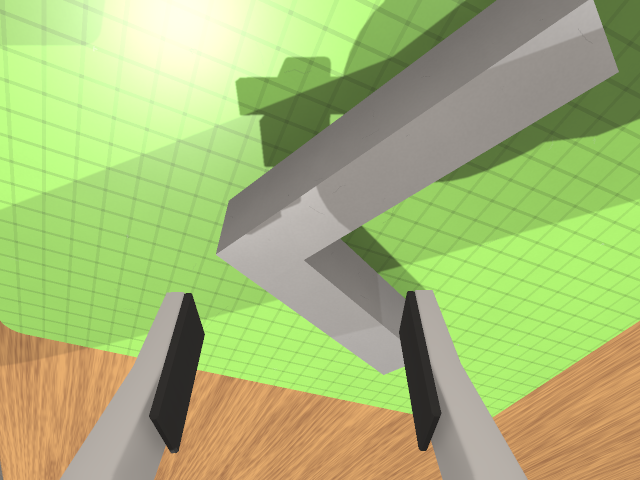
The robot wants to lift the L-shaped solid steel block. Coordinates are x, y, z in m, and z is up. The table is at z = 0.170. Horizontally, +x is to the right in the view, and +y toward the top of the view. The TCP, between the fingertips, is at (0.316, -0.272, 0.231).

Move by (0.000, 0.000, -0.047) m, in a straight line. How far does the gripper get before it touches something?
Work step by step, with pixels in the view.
Path of the gripper's tip: (300, 312) to (304, 201)
Height above the table: 0.061 m to 0.014 m
After 0.032 m, a finger hits the L-shaped solid steel block at (222, 250).
Answer: About 0.032 m
